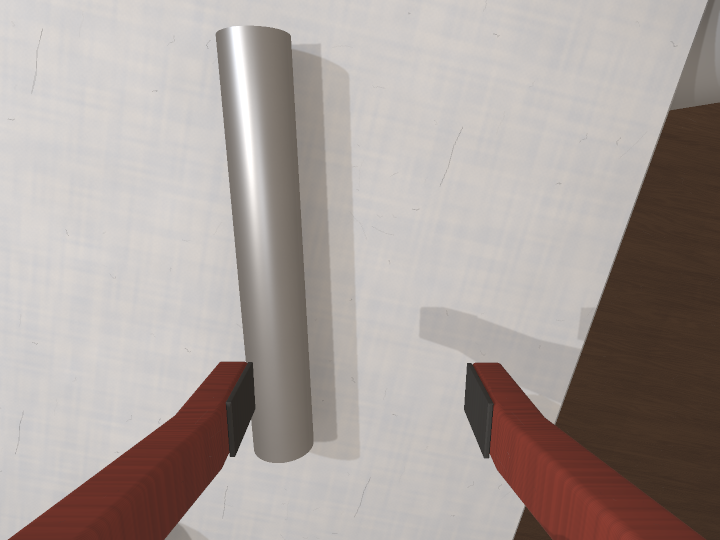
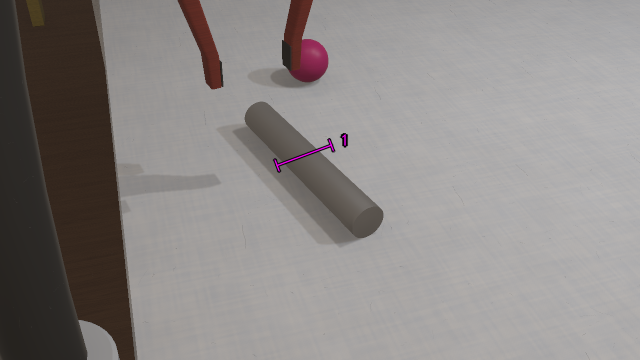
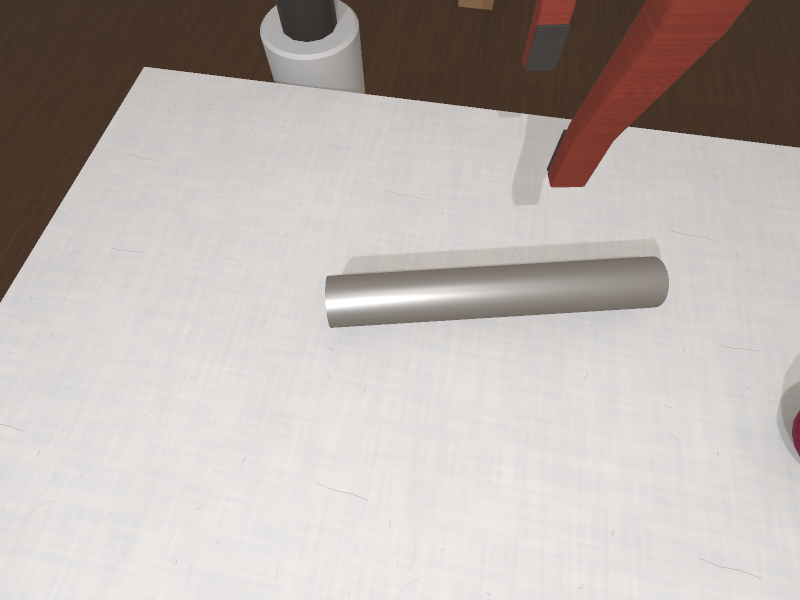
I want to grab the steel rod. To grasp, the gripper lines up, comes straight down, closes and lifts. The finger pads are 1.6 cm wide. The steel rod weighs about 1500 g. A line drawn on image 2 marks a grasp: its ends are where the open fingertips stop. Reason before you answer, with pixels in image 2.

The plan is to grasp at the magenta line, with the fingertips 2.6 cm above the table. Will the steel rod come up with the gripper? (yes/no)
Open fingertips: [277, 165] and [331, 145]
Way in: clear.
The fingers overlap it by 0.8 cm from their tips.
They meet a corner or a slope.
That's too steep for friction to hold.
Answer: no
